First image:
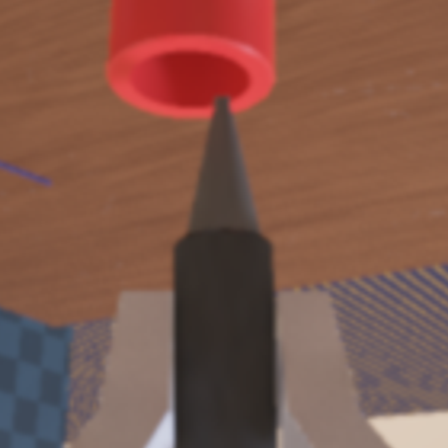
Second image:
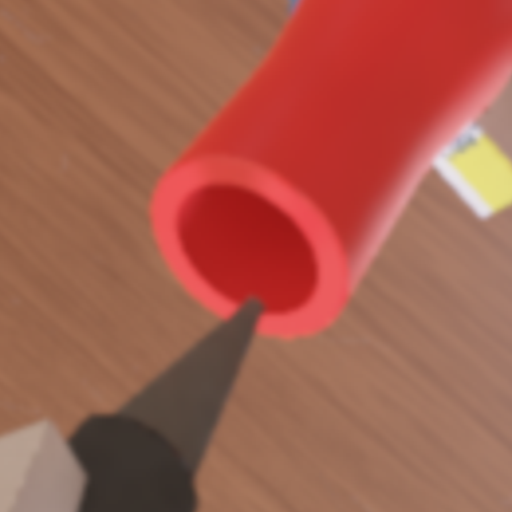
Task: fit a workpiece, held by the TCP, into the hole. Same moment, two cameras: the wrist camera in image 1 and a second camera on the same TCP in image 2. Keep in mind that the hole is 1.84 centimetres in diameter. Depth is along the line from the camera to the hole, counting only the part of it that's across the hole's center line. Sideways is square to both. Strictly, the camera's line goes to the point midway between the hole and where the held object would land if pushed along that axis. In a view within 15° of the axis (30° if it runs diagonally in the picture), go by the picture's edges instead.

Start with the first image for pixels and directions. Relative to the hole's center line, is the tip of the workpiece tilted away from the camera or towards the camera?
towards
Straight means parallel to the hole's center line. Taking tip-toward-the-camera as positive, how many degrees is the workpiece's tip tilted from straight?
4 degrees
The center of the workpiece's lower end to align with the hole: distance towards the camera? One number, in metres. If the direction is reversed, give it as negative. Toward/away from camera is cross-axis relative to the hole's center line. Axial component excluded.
-0.0011
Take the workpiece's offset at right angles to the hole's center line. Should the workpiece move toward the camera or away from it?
away
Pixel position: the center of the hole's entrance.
(190, 80)
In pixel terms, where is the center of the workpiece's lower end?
(222, 98)
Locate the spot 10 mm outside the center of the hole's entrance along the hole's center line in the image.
(188, 141)
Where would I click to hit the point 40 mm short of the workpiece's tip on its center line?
(224, 367)
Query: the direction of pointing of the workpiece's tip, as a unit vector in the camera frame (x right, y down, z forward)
[0.00, -0.96, 0.29]
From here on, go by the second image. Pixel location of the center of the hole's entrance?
(245, 250)
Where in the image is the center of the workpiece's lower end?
(256, 304)
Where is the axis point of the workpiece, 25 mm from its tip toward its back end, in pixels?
(124, 486)
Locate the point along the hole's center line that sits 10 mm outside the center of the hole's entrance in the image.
(201, 310)
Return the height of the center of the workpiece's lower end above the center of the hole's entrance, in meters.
0.0035 m
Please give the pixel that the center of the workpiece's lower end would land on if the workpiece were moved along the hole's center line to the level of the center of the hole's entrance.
(270, 283)
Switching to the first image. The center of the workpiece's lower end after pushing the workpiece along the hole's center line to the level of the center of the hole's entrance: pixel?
(222, 78)
